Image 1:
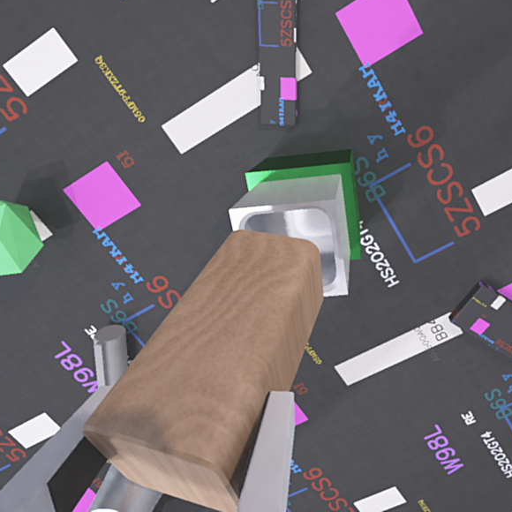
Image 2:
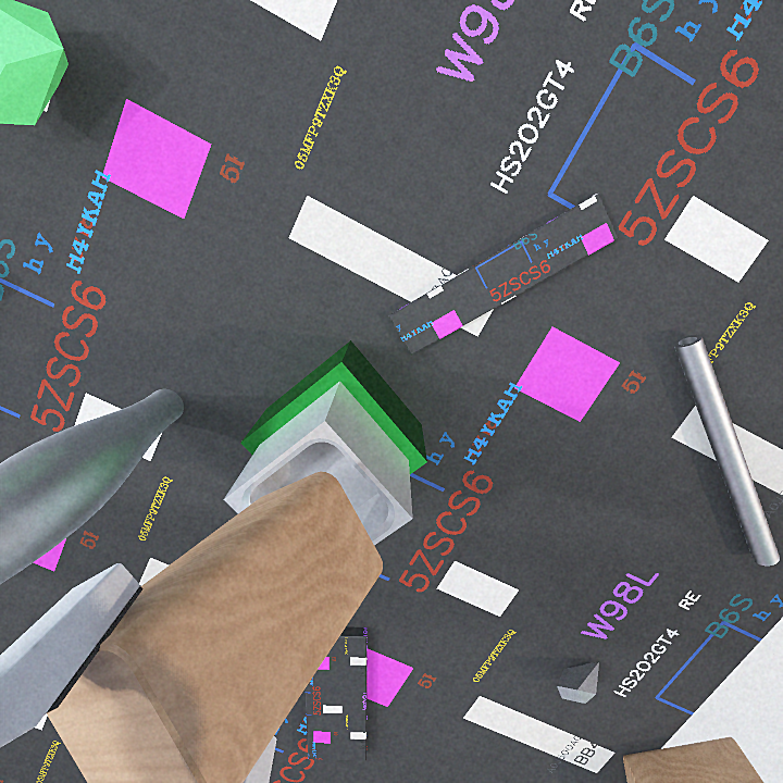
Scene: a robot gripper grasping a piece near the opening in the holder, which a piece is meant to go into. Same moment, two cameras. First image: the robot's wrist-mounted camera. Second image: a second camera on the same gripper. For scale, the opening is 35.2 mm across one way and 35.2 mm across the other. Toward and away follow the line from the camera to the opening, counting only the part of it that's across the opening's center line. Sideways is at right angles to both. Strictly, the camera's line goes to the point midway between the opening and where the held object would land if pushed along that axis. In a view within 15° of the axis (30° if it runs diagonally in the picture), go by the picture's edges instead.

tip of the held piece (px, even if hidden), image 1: (279, 266)
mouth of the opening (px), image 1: (290, 253)
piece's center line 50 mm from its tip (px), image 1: (200, 411)
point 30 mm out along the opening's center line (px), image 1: (273, 294)
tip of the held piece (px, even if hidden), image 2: (316, 535)
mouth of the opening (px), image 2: (318, 509)
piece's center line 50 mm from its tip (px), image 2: (179, 676)
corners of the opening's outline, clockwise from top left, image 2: (239, 501), (323, 436), (397, 517), (313, 575)
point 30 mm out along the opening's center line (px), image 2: (300, 572)
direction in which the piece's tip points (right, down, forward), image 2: [0.39, -0.25, 0.89]
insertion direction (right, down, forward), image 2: [0.02, -0.29, 0.96]
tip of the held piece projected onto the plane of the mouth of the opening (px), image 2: (325, 502)
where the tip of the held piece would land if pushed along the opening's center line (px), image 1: (288, 246)

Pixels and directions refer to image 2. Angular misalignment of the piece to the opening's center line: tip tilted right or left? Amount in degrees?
right, 21 degrees

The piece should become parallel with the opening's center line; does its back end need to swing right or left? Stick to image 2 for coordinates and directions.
right

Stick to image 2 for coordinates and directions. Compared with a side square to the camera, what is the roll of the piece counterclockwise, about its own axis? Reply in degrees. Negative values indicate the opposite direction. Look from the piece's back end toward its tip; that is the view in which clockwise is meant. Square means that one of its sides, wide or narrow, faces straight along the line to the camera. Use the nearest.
-19

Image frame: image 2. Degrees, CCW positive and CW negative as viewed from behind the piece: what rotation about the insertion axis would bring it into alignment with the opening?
8°

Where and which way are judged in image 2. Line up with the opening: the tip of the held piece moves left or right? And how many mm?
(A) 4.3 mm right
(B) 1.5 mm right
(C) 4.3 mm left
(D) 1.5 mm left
D

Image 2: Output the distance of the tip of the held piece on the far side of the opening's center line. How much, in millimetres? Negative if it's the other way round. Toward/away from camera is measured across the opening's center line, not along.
-2.8
